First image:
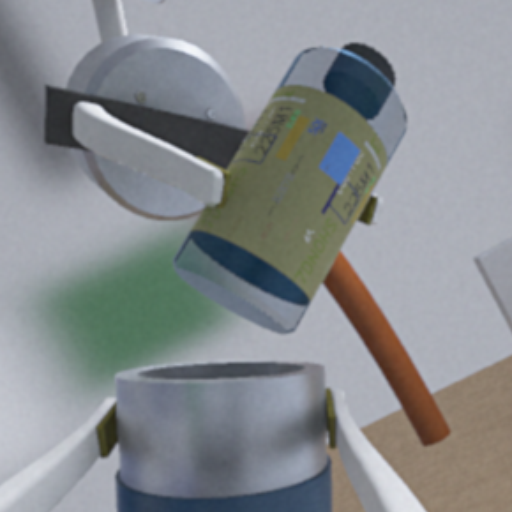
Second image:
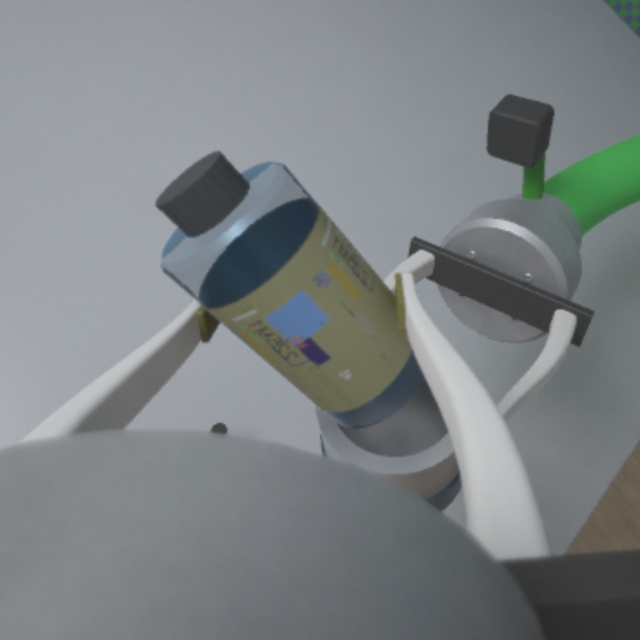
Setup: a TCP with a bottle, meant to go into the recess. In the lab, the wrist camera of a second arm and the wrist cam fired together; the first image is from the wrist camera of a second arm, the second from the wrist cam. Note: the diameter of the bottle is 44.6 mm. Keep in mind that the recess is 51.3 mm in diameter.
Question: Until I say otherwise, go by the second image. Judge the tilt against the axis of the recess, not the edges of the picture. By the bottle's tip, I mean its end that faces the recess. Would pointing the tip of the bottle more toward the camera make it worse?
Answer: Yes
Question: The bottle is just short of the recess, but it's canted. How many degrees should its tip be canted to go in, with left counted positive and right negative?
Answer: +31°
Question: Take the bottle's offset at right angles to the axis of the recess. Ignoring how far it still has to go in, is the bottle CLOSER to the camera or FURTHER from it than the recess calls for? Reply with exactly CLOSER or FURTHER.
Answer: CLOSER
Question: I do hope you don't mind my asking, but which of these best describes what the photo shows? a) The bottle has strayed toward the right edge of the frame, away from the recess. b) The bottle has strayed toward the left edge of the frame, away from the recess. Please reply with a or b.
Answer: b
